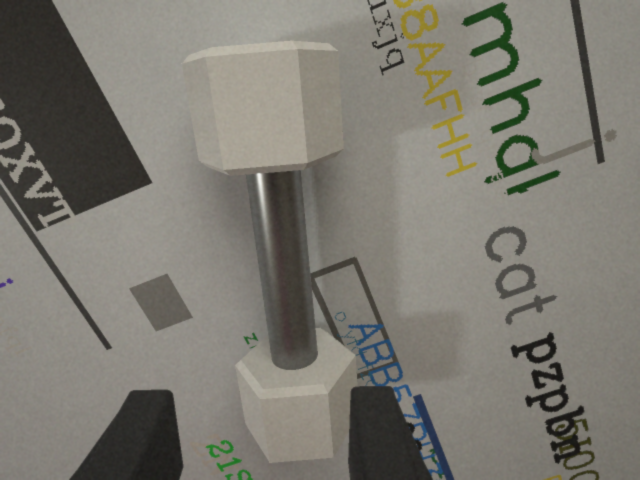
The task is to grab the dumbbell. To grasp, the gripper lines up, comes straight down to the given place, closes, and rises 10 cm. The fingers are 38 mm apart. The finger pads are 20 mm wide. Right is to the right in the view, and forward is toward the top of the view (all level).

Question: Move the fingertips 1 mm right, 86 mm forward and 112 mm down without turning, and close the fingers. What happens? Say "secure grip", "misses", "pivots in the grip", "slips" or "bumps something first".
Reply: bumps something first
